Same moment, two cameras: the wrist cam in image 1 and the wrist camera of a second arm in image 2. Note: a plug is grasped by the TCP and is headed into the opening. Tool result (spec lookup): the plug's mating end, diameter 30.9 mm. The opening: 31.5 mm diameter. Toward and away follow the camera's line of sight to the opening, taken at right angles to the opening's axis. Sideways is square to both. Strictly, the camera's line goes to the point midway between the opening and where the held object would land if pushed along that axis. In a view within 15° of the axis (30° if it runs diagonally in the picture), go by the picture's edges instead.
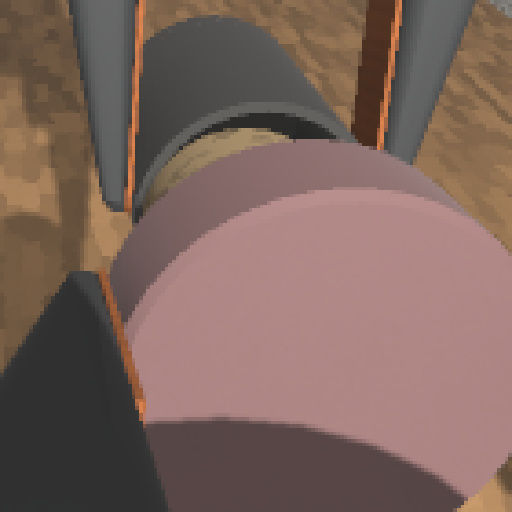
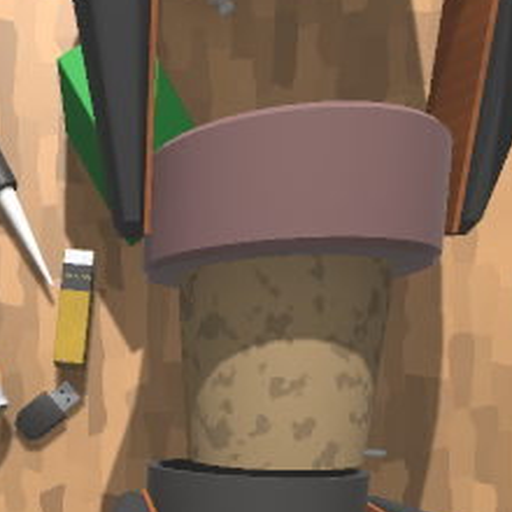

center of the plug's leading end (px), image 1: (237, 221)
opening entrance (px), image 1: (256, 219)
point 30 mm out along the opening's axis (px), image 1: (304, 327)
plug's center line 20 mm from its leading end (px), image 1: (269, 283)
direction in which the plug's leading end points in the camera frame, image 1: [-0.02, -0.41, 0.91]
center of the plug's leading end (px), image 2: (272, 458)
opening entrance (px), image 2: (253, 467)
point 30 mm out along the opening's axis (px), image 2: (264, 277)
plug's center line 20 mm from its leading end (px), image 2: (278, 333)
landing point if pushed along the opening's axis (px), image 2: (271, 467)
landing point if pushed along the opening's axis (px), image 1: (235, 217)
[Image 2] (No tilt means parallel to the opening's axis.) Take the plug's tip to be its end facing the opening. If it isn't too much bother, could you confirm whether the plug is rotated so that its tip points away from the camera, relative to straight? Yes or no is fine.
Yes
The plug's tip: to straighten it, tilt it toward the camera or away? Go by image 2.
Toward, by 2.6°.
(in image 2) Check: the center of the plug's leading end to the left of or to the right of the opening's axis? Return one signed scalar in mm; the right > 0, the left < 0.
3
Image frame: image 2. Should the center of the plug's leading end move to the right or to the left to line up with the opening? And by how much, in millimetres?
3 mm left
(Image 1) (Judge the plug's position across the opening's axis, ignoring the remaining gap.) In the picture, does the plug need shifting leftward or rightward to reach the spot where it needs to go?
It needs shifting rightward.
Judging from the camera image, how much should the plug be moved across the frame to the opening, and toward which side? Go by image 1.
2 mm toward the right
